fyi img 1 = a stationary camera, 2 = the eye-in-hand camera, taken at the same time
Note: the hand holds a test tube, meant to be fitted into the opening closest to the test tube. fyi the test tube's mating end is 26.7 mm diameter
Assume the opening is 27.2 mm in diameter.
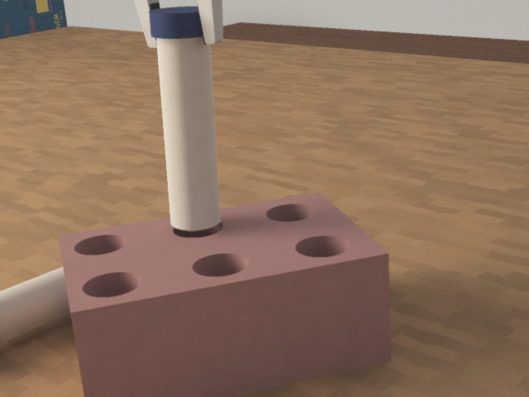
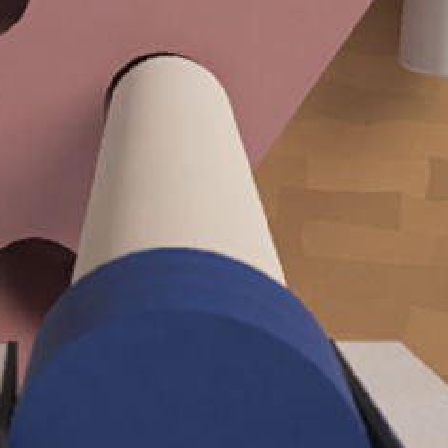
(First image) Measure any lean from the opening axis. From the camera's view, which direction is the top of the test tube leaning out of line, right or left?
Right

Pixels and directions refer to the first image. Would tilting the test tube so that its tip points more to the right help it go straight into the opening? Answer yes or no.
yes

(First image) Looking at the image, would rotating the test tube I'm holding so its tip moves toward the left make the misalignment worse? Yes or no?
Yes

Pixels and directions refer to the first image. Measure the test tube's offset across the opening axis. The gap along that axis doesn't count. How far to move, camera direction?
1.0 mm toward the camera.

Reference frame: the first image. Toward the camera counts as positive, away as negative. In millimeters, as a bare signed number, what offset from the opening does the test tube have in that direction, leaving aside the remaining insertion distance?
-1.0

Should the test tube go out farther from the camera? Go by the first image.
No

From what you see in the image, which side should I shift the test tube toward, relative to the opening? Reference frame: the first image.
The right
